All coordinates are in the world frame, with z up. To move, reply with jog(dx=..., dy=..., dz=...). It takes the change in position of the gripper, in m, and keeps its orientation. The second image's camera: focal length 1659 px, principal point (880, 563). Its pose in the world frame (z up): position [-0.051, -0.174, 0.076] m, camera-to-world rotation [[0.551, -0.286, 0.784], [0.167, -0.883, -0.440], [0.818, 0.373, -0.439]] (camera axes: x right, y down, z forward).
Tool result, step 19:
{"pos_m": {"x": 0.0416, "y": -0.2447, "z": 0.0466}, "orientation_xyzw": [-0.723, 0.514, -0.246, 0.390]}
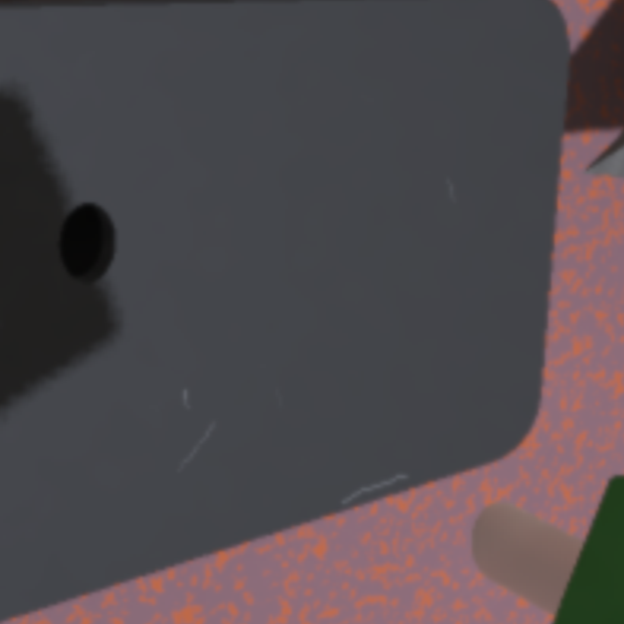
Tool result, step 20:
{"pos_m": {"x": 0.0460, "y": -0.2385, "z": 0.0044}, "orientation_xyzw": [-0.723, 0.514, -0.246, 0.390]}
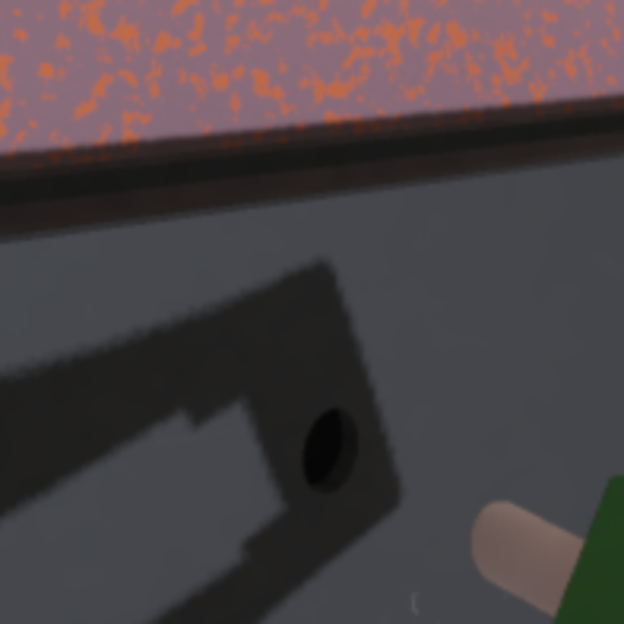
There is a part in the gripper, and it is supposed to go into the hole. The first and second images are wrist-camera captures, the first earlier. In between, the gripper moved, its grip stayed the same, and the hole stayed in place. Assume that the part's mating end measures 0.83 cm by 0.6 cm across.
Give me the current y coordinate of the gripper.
-0.2385

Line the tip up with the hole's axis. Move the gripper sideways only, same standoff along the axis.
jog(dx=-0.0032, dy=0.0026, dz=0.0000)

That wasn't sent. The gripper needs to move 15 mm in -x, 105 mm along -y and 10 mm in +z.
jog(dx=-0.0150, dy=-0.1050, dz=0.0100)

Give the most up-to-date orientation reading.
[-0.723, 0.514, -0.246, 0.390]
